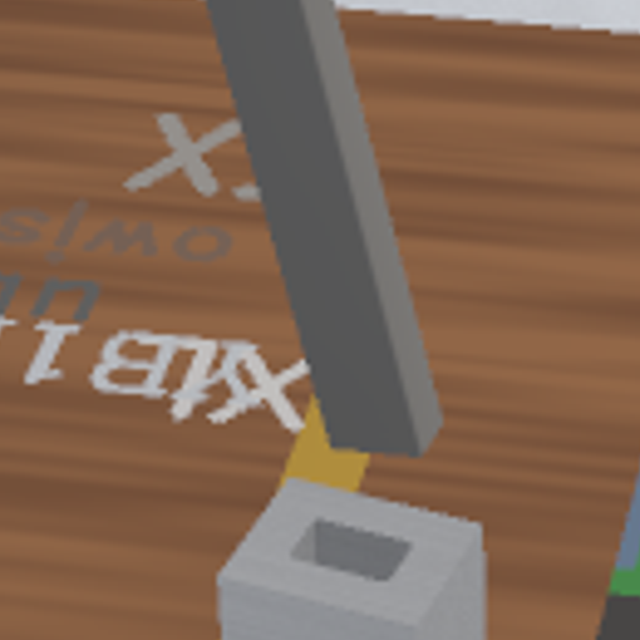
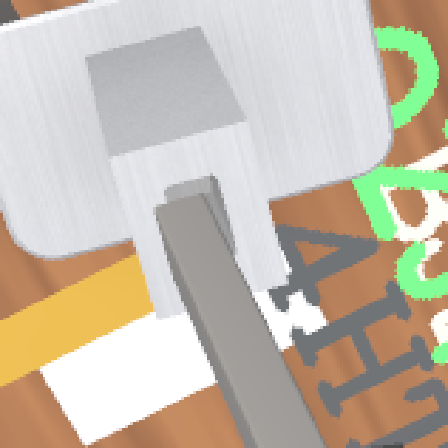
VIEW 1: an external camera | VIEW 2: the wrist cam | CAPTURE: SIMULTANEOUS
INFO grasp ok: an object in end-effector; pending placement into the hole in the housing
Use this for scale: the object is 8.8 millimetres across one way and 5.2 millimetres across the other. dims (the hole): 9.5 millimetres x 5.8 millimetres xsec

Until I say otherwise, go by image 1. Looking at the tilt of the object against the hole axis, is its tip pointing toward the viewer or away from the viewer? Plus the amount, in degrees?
1° toward

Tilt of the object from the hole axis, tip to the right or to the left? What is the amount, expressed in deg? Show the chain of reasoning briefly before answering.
Tip at [386, 434]
30 mm back along its center line: [307, 143]
If it were straight, that would be at [374, 137]
The difference has a component of 66.8 px to the left
At about 12.3 px/mm, that's 66.8 / 12.3 = 5.4 mm
Its back end leans asin(5.4 / 30) = 10° that way, so its tip points to the right
Answer: 10° right

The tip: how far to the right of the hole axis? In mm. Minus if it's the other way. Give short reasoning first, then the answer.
Tip at [386, 434], hole at [351, 550]
Gap along the axis ≈ 11.9 mm
Pushed straight in, it lands at [390, 544]
Its miss has a component of 40.1 px to the right
Scale that way ≈ 11.57 px/mm
Offset = 40.1 / 11.57 = 3.5 mm
Answer: 3.5

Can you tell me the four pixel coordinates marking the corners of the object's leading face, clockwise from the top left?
[352, 411], [445, 419], [421, 457], [327, 449]

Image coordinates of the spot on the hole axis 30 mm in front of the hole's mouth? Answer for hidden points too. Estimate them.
[337, 263]

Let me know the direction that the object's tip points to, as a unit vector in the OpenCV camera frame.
[0.21, 0.85, 0.49]

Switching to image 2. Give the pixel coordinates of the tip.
[188, 238]

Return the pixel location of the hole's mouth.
[201, 222]

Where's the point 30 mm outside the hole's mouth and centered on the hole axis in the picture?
[238, 327]

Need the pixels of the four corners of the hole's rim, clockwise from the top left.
[162, 187], [216, 173], [238, 256], [186, 271]

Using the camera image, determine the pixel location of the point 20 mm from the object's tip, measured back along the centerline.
[235, 340]

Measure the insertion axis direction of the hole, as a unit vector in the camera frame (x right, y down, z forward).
[-0.20, -0.49, 0.85]

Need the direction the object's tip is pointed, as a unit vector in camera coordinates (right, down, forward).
[-0.29, -0.61, 0.74]

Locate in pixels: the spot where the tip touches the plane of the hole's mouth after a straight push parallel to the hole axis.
[176, 201]
